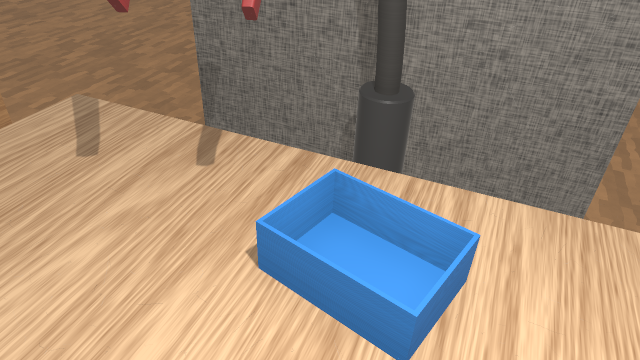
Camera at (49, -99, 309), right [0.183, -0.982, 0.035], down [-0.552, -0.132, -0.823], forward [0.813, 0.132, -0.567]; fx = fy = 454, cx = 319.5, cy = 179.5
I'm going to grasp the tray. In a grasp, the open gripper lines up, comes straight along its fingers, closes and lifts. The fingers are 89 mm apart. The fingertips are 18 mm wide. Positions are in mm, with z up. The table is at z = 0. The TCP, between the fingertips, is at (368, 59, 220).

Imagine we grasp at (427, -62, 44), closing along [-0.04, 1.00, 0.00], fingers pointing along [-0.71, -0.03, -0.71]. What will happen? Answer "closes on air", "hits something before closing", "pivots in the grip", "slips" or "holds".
slips
